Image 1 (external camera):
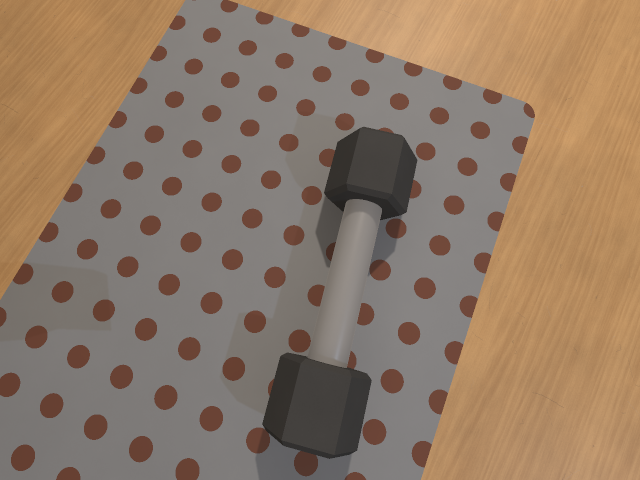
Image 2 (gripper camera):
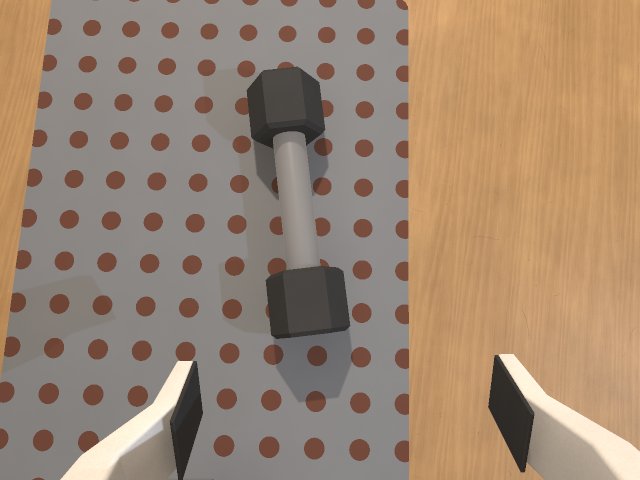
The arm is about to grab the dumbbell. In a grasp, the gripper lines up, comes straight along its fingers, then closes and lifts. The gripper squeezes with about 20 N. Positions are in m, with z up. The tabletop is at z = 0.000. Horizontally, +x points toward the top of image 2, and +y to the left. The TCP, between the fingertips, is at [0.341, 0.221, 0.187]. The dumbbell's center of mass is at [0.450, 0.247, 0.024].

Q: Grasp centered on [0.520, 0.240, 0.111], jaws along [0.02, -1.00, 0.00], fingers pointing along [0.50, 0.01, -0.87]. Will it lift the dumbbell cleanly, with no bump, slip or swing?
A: No.
